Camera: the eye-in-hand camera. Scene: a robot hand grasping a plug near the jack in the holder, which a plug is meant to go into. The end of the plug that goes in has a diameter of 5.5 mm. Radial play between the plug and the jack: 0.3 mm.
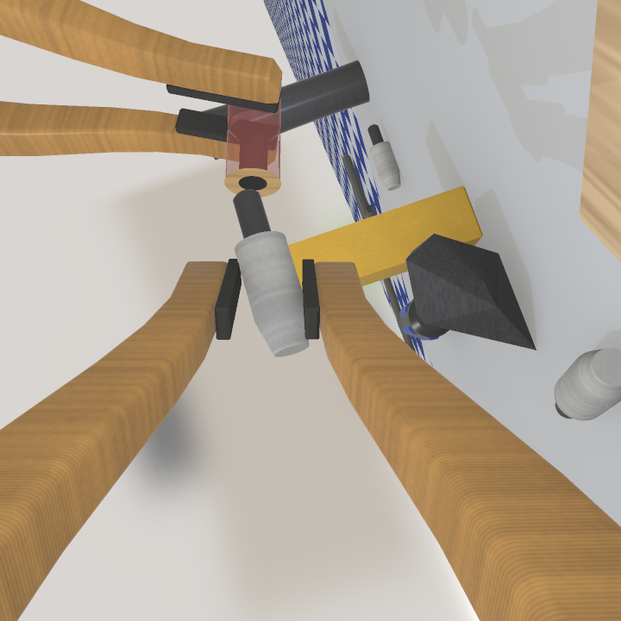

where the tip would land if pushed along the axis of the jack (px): x=246, y=166
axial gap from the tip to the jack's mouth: 6 mm
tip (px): x=245, y=194
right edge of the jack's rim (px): x=267, y=184
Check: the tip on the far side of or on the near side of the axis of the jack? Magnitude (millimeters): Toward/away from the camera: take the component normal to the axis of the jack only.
near side, 6 mm
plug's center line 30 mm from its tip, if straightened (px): x=241, y=342
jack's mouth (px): x=252, y=183
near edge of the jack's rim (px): x=253, y=175
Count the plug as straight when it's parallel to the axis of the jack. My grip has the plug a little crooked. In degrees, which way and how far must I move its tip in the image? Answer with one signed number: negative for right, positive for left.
-16°
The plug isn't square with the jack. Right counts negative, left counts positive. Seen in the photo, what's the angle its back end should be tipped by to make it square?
16°
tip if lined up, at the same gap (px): x=252, y=210
